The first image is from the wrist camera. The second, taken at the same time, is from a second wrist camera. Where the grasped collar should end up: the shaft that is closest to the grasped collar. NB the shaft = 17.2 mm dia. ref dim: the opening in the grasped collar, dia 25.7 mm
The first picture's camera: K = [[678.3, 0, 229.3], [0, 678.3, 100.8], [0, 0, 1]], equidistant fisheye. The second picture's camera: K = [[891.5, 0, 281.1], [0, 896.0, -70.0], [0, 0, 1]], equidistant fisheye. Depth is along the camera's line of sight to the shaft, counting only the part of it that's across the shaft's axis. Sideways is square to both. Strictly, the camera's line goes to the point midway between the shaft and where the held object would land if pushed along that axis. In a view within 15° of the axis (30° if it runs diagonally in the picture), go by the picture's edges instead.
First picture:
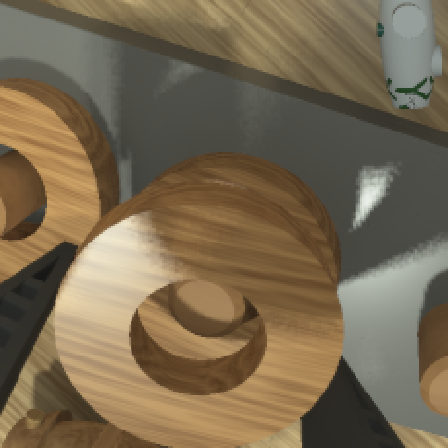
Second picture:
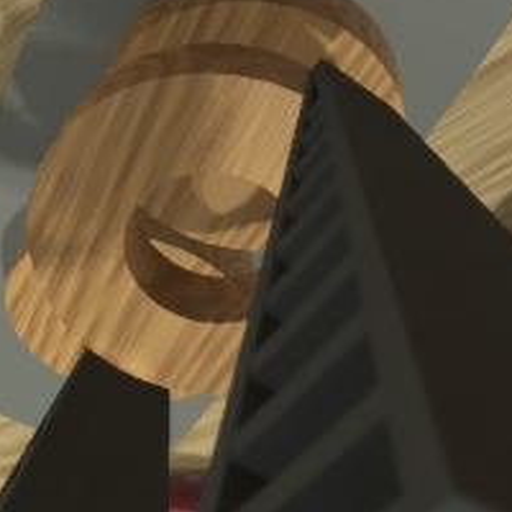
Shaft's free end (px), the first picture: (203, 308)
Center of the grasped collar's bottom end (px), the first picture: (200, 307)
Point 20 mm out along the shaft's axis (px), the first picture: (176, 357)
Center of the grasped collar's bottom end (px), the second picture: (219, 208)
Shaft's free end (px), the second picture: (243, 192)
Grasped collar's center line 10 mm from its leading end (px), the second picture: (214, 241)
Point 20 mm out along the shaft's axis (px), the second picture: (232, 280)
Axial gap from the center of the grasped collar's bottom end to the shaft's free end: 6 mm
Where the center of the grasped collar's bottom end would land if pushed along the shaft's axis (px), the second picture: (223, 183)
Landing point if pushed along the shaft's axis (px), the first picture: (207, 294)

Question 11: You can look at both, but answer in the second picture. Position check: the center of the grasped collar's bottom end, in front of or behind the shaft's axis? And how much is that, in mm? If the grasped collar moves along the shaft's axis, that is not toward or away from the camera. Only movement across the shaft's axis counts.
1 mm in front

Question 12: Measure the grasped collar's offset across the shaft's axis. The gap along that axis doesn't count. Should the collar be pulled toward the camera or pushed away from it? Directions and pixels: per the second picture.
pushed

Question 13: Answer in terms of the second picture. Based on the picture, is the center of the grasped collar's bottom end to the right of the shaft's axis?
No

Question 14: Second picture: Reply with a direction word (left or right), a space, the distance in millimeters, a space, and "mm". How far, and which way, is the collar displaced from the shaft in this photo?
left 3 mm

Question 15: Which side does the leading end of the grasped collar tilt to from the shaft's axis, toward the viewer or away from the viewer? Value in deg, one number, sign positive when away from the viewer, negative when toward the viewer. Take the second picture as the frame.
+13

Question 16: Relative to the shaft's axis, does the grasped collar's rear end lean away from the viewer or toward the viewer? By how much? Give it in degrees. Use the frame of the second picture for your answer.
13 deg toward

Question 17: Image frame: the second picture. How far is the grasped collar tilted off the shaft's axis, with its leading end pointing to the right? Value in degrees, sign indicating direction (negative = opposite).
-1

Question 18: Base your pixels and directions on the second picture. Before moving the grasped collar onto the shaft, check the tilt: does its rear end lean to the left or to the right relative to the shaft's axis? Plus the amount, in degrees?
1 deg right
